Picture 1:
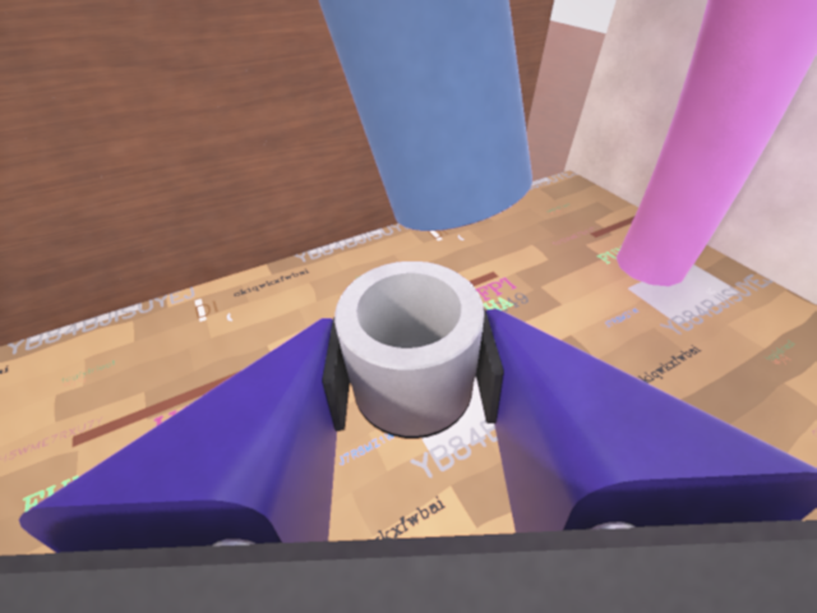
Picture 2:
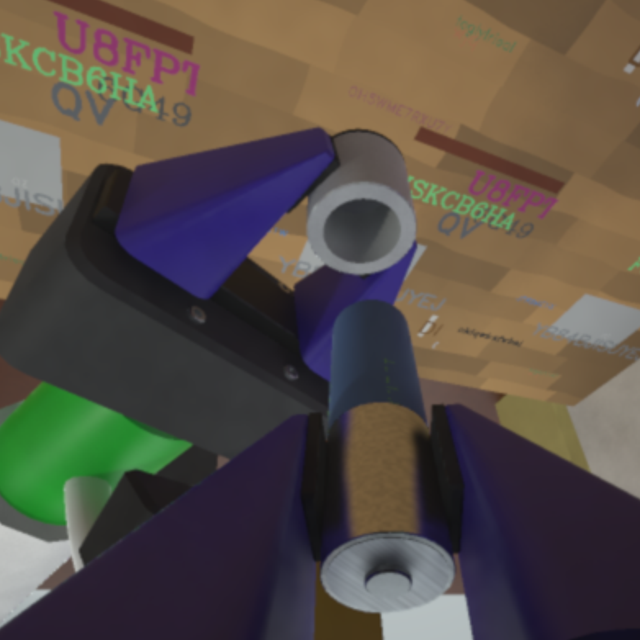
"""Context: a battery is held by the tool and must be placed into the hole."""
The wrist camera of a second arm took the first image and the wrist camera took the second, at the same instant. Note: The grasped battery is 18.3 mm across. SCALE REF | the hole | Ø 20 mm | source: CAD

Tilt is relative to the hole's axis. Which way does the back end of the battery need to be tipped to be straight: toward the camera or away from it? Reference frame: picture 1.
The back end needs to be tipped toward the camera.
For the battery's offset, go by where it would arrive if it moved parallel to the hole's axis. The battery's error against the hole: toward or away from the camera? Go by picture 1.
Toward
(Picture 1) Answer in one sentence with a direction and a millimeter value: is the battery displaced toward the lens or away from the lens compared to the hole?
It is displaced 5.0 mm toward the lens.
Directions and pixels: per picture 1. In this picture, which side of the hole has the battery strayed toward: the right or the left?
It has strayed toward the right.
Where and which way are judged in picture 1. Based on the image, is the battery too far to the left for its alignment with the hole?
No
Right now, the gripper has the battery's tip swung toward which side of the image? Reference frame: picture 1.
Right
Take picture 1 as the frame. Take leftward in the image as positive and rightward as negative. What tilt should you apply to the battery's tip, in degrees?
15.5°
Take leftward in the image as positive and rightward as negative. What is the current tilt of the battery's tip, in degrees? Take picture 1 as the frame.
-15.5°
